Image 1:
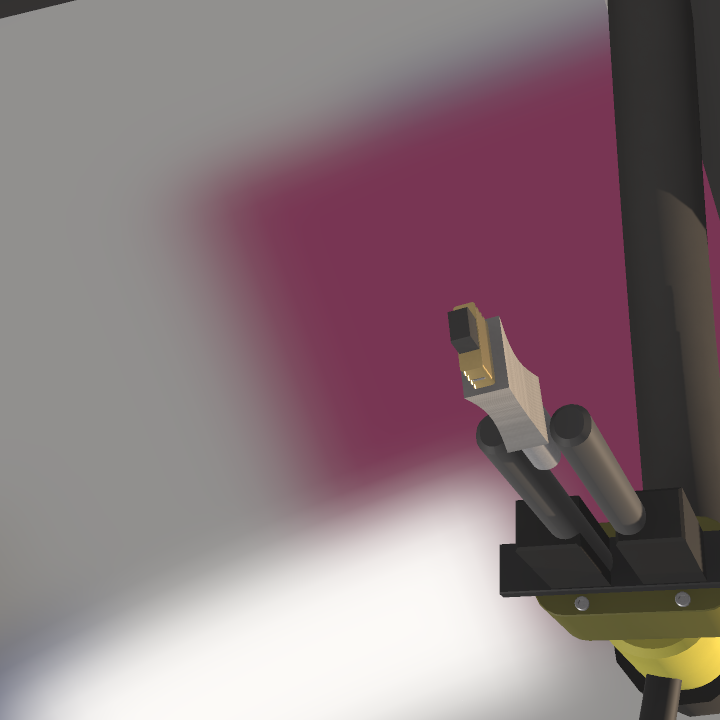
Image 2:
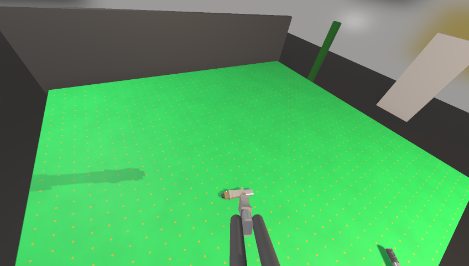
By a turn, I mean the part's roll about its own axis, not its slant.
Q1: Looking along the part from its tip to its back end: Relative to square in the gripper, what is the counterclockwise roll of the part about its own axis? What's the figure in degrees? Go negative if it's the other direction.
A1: 7

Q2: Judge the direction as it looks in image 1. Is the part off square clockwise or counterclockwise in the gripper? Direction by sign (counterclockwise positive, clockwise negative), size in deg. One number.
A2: 7

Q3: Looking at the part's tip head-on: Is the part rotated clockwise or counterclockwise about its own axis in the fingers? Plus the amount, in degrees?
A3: 7 degrees counterclockwise

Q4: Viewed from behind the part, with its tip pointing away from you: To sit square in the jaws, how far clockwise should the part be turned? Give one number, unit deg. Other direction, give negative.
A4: -7
